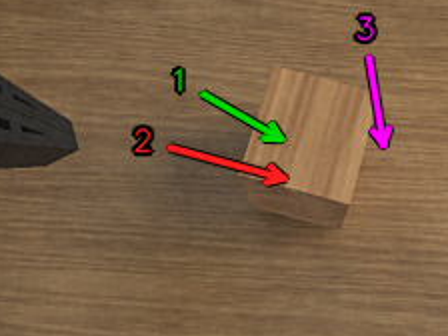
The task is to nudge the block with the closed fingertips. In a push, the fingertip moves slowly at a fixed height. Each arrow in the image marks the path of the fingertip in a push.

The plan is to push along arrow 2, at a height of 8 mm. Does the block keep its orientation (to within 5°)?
No.
